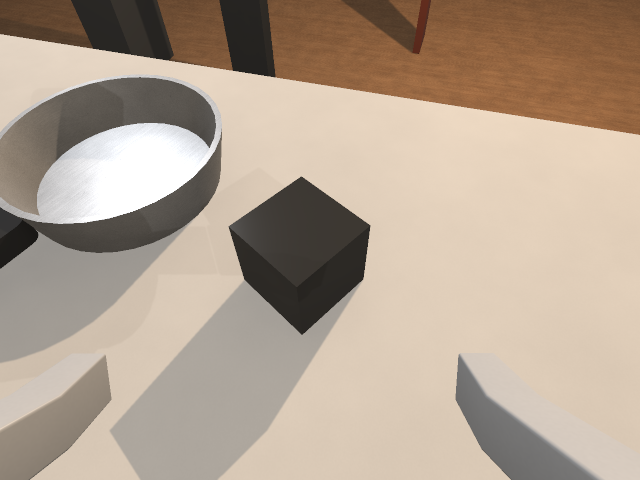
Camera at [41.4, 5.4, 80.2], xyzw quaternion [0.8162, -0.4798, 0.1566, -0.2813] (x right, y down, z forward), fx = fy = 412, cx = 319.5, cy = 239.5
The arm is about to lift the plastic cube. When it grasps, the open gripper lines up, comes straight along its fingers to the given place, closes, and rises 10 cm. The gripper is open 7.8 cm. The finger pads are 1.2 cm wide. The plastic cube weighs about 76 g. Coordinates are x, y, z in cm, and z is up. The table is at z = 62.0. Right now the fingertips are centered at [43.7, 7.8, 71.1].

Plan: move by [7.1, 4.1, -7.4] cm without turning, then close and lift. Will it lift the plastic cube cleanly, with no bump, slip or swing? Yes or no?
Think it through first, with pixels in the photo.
Open fingertips: [222, 263] and [382, 262]
Their height above the table: 1.6 cm
Way in: clear.
The fingers overlap it by 4.0 cm from their tips.
Width at the pads: 6.1 cm
Once gripped, the pads press on it head-on.
Weight: about 76 g
Center of mass: [301, 255]
The pads can hold that.
Answer: Yes
